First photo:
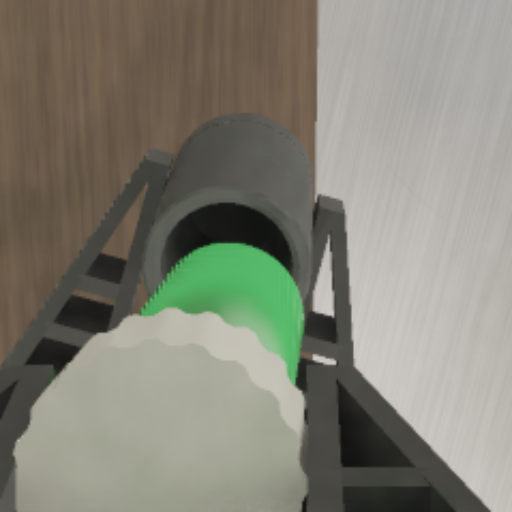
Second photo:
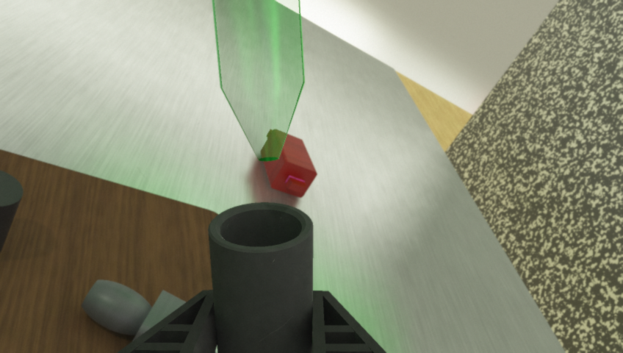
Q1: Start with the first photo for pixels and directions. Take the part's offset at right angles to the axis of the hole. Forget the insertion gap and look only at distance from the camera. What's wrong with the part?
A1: Too close to the camera.
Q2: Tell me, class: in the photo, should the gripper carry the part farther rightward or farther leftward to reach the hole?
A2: It should carry it farther leftward.
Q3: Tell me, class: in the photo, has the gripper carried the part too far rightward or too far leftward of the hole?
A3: It has carried it too far rightward.
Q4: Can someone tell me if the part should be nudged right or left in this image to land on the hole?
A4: It should be nudged left.
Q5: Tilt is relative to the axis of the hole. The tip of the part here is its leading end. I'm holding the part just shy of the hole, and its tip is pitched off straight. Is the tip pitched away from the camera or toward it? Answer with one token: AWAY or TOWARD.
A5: AWAY
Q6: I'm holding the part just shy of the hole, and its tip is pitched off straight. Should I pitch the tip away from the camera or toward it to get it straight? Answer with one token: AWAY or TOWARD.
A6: TOWARD
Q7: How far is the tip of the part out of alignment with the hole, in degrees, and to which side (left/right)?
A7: 3 degrees, right
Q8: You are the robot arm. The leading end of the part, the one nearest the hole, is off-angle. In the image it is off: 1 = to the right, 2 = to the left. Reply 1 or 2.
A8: 1
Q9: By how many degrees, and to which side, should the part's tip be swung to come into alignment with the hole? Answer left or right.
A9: 3 degrees, left
